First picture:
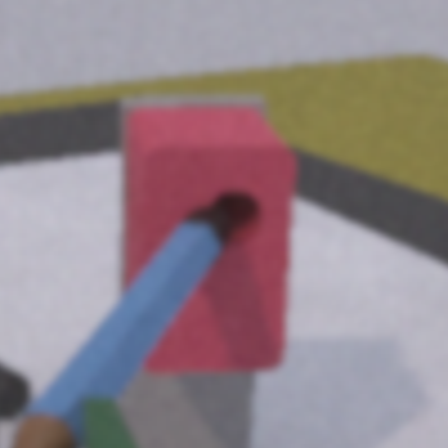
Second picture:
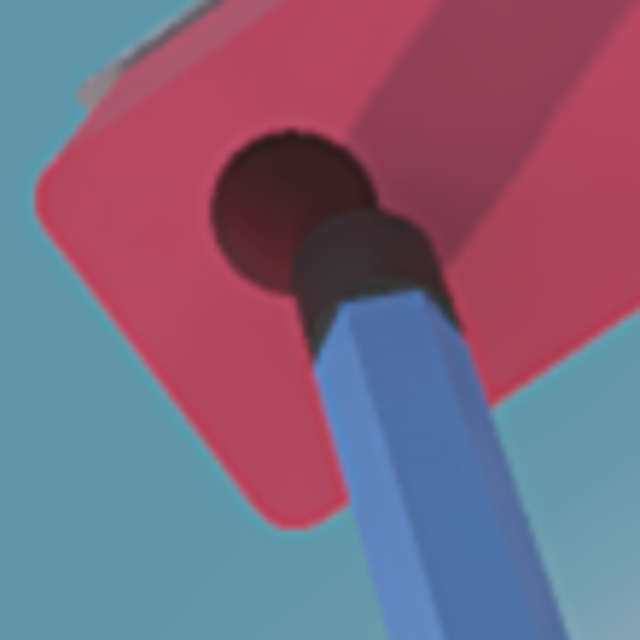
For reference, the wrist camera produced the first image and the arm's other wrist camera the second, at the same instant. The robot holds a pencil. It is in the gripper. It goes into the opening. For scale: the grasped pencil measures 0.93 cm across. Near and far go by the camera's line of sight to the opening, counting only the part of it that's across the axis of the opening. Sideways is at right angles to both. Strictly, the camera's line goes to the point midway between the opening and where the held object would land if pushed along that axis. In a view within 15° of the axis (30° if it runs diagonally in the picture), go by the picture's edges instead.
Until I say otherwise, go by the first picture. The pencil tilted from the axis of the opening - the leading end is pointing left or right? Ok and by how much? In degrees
19° right

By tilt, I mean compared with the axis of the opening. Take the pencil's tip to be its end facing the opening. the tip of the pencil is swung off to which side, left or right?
right
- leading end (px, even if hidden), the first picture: (208, 229)
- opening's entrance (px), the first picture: (234, 217)
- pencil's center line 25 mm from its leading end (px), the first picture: (174, 273)
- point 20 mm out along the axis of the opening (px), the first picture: (252, 251)
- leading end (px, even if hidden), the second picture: (362, 268)
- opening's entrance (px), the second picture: (295, 214)
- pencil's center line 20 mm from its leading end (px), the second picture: (415, 435)
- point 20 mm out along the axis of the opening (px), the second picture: (263, 285)
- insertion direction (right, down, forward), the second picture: [-0.03, -0.34, 0.94]
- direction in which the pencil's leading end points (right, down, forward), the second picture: [-0.24, -0.58, 0.78]
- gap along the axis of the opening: 1.4 mm
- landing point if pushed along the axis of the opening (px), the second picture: (364, 263)
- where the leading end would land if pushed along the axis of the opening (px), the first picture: (207, 226)

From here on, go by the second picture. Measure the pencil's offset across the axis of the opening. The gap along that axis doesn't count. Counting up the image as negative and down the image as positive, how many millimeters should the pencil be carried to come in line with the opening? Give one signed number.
-3.1 mm
